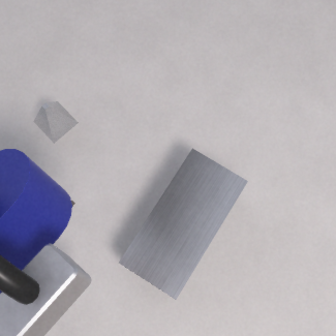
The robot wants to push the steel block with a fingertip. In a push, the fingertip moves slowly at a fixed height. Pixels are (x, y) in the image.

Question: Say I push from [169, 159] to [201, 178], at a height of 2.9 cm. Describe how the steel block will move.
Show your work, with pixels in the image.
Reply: In the image, it goes mostly right.
The center of mass is at [183, 225].
The push's line passes above the center of mass.
Pushing right, above the center of mass, turns it clockwise.
Answer: It slides, and turns clockwise by about 15° (seen from above).
